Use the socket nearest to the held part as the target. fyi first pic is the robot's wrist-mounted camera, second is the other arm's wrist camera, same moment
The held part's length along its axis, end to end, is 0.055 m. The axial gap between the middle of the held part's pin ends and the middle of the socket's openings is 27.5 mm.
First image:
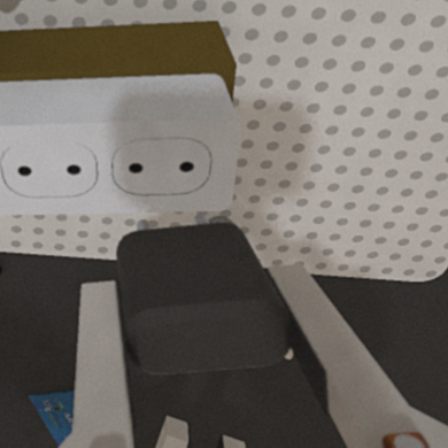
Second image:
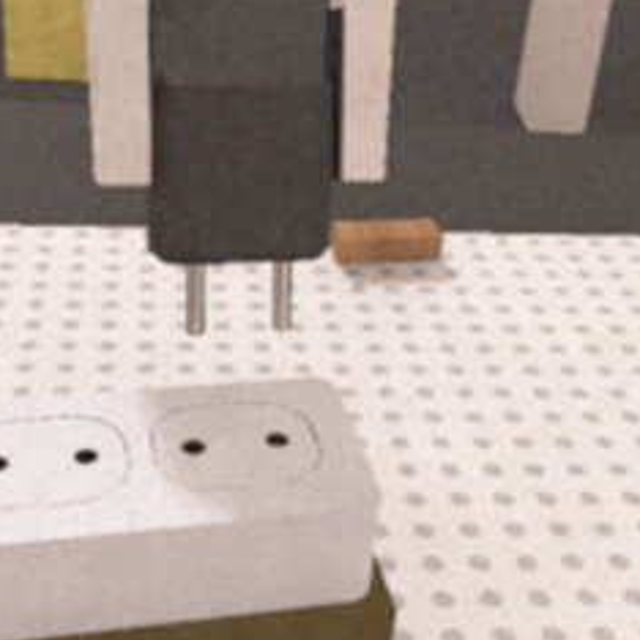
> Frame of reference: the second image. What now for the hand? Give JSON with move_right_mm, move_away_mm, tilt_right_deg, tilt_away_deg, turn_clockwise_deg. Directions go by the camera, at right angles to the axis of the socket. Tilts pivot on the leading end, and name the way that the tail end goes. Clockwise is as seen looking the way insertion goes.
{"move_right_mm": 0.8, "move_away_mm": -3.1, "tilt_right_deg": 3, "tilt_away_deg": -21, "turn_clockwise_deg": 4}
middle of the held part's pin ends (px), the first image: (171, 221)
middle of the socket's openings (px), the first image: (161, 167)
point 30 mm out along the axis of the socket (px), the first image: (172, 234)
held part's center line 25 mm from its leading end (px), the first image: (186, 267)
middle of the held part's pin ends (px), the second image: (238, 332)
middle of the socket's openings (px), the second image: (235, 443)
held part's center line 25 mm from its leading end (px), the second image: (239, 216)
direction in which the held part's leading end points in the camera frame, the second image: [-0.01, 0.99, 0.15]
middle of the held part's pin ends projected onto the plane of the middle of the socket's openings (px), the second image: (232, 434)
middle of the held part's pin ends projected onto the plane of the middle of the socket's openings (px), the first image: (161, 161)
